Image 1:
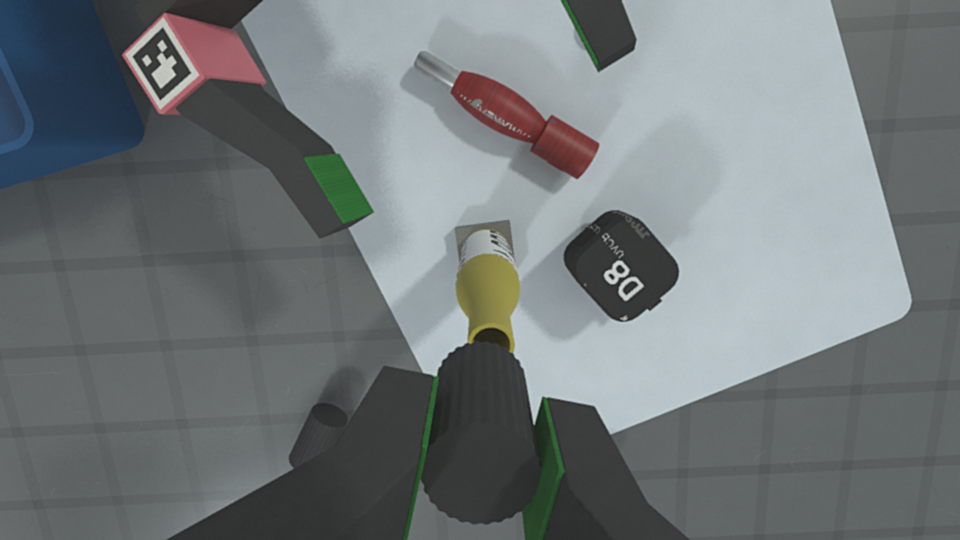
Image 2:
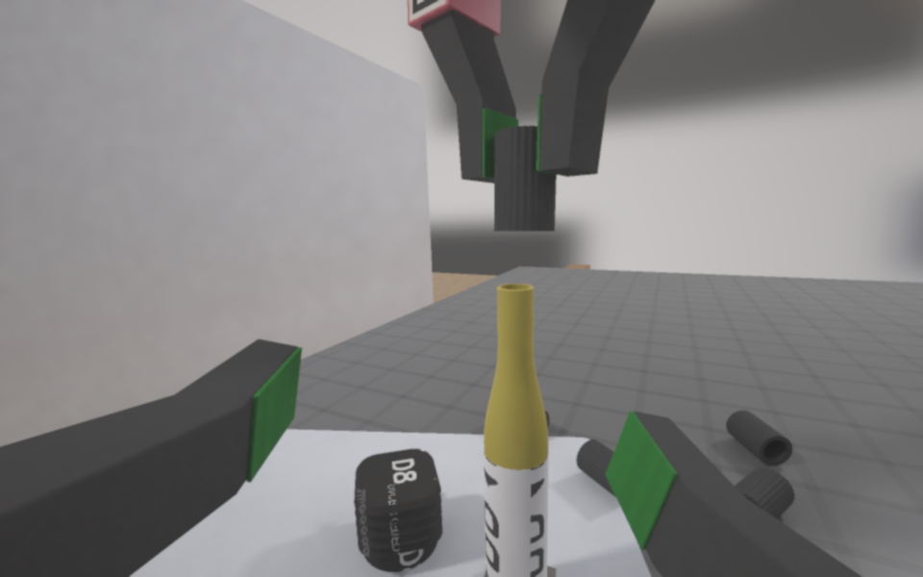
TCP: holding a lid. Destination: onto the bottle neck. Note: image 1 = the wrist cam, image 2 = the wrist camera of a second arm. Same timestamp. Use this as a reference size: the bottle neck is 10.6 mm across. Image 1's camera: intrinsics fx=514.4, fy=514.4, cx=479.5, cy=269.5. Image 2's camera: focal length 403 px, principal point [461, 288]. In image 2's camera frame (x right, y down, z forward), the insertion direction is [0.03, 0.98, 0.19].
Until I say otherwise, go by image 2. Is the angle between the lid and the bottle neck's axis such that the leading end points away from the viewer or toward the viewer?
toward
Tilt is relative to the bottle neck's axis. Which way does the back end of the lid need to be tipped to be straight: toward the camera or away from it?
The back end needs to be tipped toward the camera.
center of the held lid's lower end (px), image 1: [480, 382]
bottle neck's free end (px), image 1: [491, 345]
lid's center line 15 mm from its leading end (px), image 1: [480, 427]
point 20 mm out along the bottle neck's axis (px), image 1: [493, 386]
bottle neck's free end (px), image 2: [515, 286]
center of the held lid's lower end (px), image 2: [523, 231]
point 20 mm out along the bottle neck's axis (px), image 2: [515, 217]
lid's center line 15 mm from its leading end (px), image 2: [525, 177]
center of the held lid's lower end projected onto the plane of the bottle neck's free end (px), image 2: [523, 286]
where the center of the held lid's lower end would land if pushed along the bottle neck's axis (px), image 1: [480, 350]
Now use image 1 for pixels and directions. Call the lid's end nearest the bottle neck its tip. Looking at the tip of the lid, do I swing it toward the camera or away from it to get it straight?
Away
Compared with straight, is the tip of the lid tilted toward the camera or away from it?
The tip is tilted 3° toward the camera.
